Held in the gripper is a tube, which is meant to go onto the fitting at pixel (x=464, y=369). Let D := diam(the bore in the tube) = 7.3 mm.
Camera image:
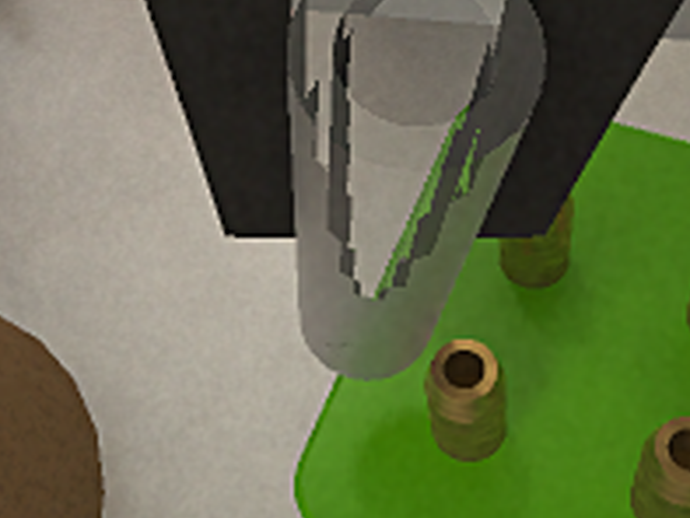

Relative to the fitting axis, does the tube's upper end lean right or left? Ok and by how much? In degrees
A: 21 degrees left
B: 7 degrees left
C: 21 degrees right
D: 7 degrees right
D
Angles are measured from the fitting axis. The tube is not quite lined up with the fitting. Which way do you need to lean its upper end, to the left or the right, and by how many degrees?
To the left, 7°
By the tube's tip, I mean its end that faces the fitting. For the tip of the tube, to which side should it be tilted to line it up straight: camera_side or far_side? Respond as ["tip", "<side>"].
["tip", "camera_side"]
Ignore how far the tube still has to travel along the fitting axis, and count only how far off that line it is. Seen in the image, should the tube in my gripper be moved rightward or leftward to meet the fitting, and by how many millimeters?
Rightward, 7.2 mm
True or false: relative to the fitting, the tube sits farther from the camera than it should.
True
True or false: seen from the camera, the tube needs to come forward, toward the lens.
True
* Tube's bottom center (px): (366, 313)
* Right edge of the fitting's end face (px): (496, 364)
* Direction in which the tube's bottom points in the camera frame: [0.00, 0.36, 0.93]
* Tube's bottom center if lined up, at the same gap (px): (463, 362)
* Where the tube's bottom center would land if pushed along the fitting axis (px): (368, 321)
